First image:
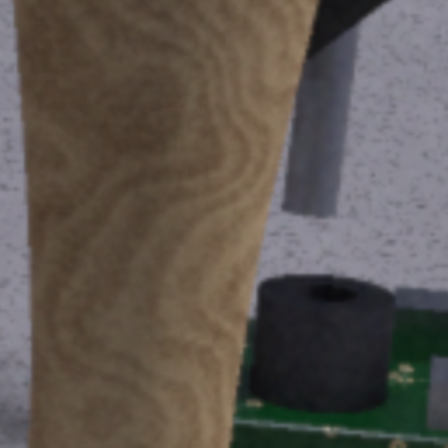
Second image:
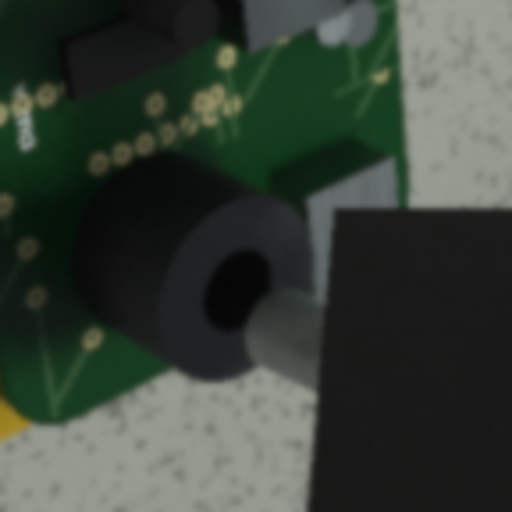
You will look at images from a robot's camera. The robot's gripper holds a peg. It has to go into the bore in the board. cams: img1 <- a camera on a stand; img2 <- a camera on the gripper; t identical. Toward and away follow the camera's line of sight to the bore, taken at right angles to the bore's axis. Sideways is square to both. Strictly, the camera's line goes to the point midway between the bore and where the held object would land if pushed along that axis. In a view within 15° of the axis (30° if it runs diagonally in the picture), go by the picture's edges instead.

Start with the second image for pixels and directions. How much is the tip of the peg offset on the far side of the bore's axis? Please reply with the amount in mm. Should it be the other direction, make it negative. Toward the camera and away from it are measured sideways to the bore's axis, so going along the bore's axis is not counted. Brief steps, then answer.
The second image: tip at (278, 328), bore at (238, 290)
The first image: tip at (308, 211), bore at (326, 293)
Let g be the gap along the axis, d the offset away from the second image's camera, and s the offset downward in the second image
s ≈ 0.9 mm
In the second image it looks 3.8 mm out along the axis: 0.71 g + 0.71 d = 3.8
In the first image it looks 8.4 mm out along the axis: 0.96 g - 0.2 d - 0.18 s = 8.4
Solving: g = 8.3 mm, d = -3.0 mm
Answer: -3.0
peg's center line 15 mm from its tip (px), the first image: (326, 73)
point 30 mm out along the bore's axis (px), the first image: (352, 18)
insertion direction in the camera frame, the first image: [-0.07, 0.94, 0.34]
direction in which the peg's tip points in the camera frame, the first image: [-0.11, 0.95, 0.28]
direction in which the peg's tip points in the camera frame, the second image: [-0.69, -0.22, 0.69]
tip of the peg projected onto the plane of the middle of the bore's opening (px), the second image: (207, 287)
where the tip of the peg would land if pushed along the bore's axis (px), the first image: (302, 286)
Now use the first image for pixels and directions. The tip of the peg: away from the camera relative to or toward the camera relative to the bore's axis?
away
